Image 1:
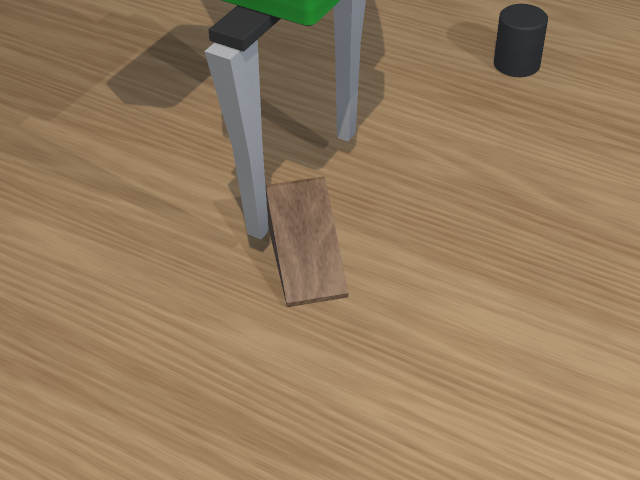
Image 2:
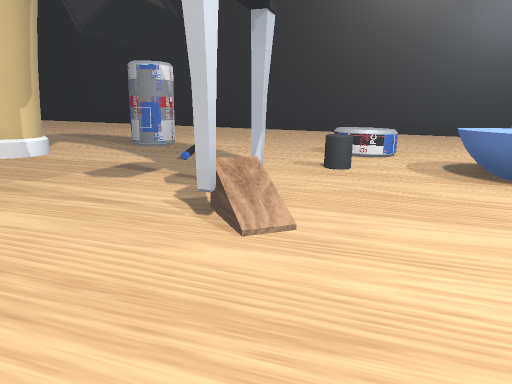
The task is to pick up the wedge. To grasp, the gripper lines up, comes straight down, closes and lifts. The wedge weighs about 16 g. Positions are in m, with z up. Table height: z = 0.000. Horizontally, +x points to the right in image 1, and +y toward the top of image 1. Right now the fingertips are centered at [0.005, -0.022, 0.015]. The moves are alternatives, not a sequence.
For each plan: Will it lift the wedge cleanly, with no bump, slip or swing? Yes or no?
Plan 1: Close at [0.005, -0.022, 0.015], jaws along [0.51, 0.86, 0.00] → No
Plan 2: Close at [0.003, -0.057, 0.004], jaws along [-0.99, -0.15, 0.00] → Yes
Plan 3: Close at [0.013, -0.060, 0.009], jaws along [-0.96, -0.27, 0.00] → Yes
